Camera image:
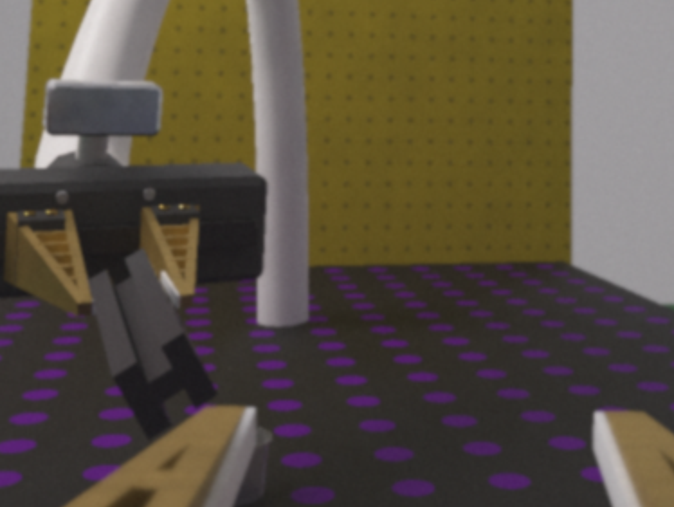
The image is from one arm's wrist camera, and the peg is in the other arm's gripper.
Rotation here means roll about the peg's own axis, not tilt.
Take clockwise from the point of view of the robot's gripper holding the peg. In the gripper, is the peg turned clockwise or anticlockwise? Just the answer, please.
clockwise
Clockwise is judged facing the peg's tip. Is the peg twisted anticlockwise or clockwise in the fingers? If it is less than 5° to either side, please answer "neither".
anticlockwise
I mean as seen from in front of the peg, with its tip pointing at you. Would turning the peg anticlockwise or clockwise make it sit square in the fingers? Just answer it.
clockwise
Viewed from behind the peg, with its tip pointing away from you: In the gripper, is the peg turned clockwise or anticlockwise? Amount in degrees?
clockwise, 30°
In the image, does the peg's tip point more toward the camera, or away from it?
toward
